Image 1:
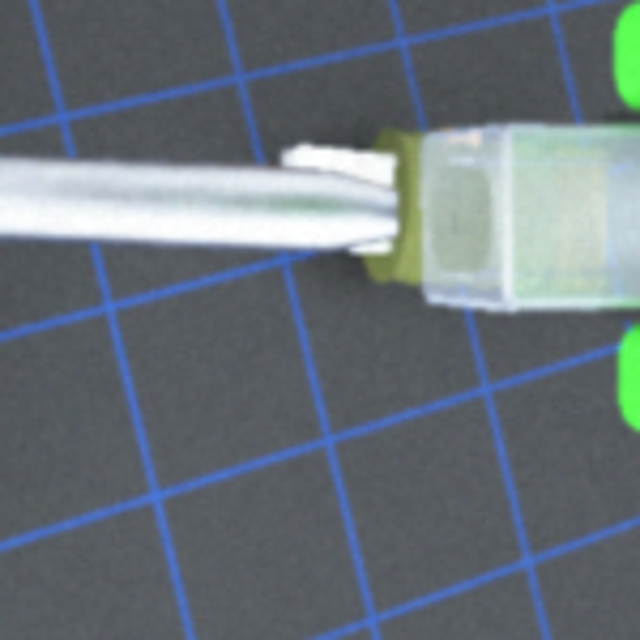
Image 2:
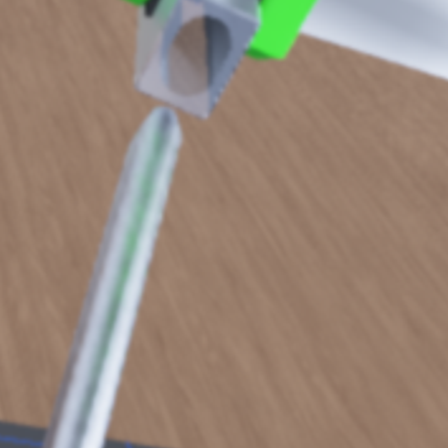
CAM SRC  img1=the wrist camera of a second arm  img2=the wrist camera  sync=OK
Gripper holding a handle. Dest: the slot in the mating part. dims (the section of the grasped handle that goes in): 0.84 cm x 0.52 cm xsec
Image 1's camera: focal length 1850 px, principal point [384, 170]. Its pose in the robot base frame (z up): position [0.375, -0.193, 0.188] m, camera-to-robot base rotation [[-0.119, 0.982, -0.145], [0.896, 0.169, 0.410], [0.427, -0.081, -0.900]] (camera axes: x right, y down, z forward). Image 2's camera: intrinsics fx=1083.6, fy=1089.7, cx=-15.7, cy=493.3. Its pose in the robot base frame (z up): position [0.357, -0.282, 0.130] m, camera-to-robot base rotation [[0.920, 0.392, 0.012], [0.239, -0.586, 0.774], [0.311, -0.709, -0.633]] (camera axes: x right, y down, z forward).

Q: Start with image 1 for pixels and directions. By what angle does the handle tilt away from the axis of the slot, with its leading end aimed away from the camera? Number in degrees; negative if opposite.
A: -17

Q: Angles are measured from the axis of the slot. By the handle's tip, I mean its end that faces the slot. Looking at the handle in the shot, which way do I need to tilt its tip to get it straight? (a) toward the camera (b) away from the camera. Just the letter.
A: b

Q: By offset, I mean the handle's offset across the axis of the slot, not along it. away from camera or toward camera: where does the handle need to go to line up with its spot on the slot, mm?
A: toward camera, 9 mm

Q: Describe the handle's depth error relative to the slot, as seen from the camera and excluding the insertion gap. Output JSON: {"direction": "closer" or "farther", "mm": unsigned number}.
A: {"direction": "farther", "mm": 9}

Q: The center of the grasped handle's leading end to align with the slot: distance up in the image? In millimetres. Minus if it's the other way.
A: 0

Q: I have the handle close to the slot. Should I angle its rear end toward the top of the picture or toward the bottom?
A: Bottom

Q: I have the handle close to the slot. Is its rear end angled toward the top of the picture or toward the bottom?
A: Top
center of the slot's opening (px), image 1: [459, 217]
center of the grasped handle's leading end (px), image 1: [395, 213]
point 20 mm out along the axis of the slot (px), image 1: [117, 220]
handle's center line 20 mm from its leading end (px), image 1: [71, 200]
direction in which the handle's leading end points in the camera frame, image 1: [1.00, 0.04, 0.04]
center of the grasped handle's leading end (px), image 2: [160, 122]
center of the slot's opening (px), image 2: [195, 57]
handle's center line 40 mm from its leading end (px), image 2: [90, 380]
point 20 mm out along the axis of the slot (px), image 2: [198, 139]
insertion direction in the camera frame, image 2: [0.12, -0.71, 0.69]
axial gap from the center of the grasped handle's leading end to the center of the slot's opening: 1 mm
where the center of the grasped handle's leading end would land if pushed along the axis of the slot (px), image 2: [160, 118]
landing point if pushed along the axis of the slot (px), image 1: [408, 213]

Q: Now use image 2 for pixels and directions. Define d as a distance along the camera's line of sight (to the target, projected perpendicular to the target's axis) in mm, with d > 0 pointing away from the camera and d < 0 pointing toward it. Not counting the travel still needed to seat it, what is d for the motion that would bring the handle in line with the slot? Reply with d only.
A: -7

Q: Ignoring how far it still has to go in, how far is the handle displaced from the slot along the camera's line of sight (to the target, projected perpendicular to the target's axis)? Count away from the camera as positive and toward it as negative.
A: +7 mm
